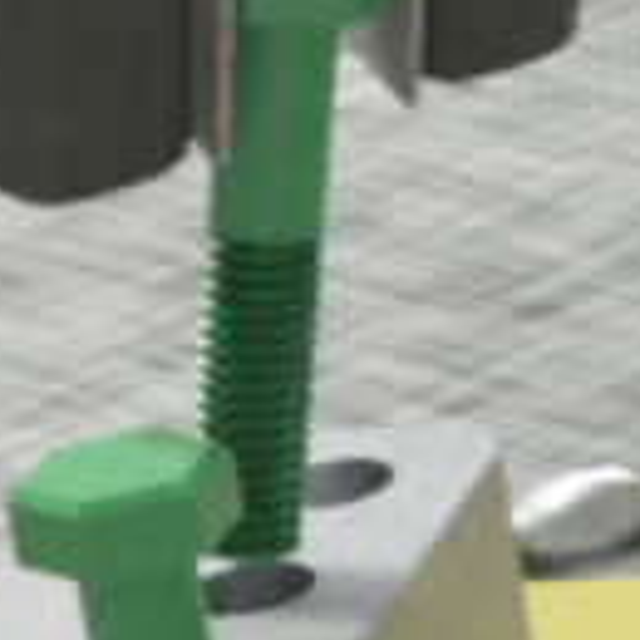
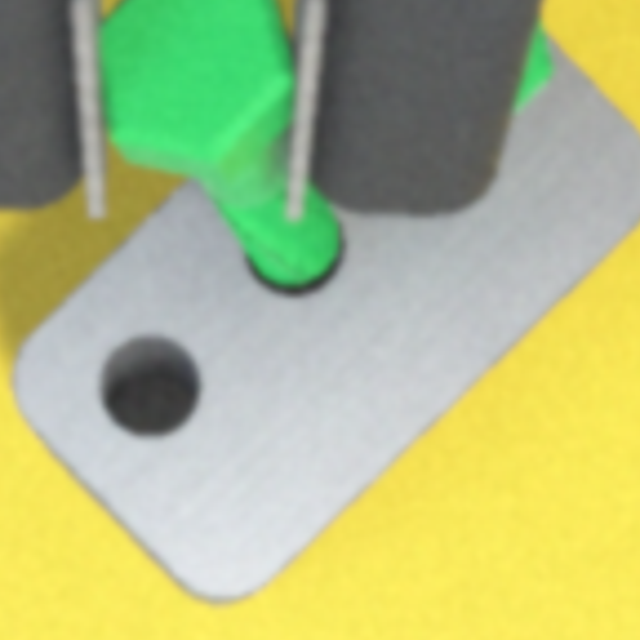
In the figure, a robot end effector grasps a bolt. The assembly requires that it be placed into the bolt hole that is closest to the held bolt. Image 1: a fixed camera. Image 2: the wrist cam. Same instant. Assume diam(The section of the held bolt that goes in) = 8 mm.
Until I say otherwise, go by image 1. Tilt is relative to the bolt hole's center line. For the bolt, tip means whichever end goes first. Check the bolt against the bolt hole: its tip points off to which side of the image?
Left
